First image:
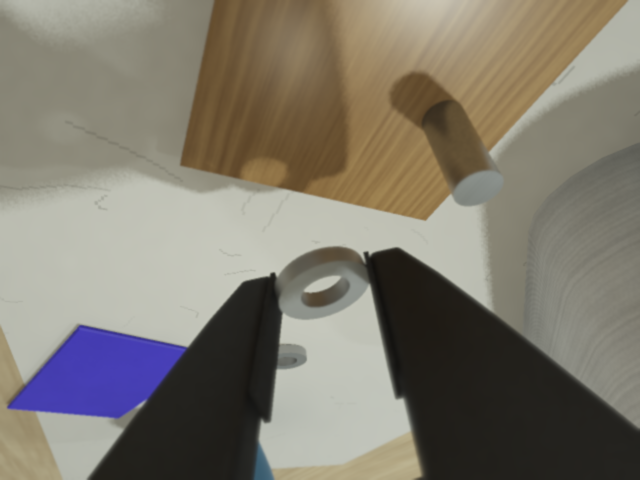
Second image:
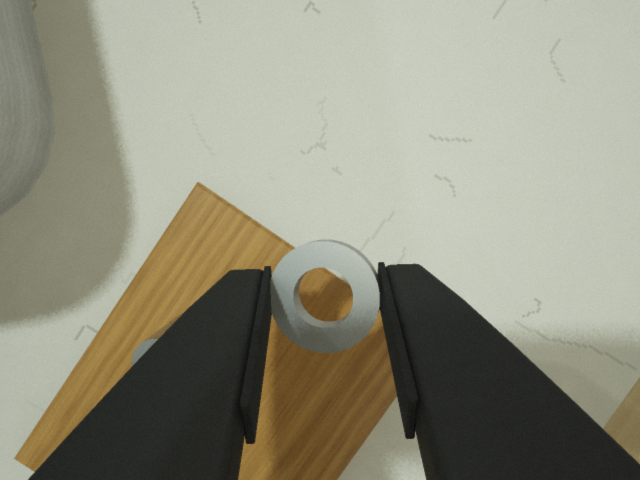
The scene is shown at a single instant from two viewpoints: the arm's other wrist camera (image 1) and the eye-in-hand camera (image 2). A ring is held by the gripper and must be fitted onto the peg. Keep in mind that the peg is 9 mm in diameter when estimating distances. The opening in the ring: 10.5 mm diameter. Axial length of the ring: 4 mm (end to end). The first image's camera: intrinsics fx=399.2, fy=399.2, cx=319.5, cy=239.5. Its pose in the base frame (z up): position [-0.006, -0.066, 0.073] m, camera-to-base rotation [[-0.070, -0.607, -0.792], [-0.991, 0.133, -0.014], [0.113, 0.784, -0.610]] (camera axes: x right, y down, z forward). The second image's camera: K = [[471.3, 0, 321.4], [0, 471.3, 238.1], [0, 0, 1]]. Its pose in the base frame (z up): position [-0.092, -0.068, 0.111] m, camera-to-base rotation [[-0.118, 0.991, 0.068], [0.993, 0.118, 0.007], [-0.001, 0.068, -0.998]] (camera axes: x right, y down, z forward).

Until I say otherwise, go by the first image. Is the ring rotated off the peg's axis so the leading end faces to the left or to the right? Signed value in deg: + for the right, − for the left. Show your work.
Leading end at [319, 276]
10 mm back along its center line: [335, 317]
If it were straight, that would be at [325, 320]
The difference has a component of 10.0 px to the right
At about 5.06 px/mm, that's 10.0 / 5.06 = 2.0 mm
Its rear end leans asin(2.0 / 10) = 12° that way, so its leading end points to the left
Final answer: -12
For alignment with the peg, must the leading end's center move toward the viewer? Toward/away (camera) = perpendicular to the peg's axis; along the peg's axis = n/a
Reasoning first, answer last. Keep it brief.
The first image: leading end at [319, 276], peg at [478, 189]
The second image: leading end at [327, 293], peg at [155, 362]
Let g be the gap along the axis, d the offset away from the first image's camera, and s the offset to the right in the first image
s ≈ -33.6 mm
In the first image it looks 2.3 mm out along the axis: 0.79 g + 0.59 d + 0.17 s = 2.3
In the second image it looks -28.2 mm out along the axis: 0.44 g - 0.53 d + 0.73 s = -28.2
Solving: g = 3.1 mm, d = 9.5 mm
Final answer: Yes
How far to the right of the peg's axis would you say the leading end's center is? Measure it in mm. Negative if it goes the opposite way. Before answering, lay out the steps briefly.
Leading end at [319, 276], peg at [478, 189]
Gap along the axis ≈ 2.9 mm
Pushed straight on, it lands at [318, 265]
Its miss has a component of 173.5 px to the left
Scale that way ≈ 5.16 px/mm
Offset = 173.5 / 5.16 = 33.6 mm
Final answer: -33.6
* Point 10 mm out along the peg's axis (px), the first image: [499, 232]
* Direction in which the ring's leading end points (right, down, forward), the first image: [-0.30, -0.72, 0.63]
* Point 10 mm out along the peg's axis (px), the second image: [134, 382]
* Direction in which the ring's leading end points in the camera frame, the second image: [0.20, -0.08, 0.98]
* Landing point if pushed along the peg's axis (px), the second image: [327, 290]
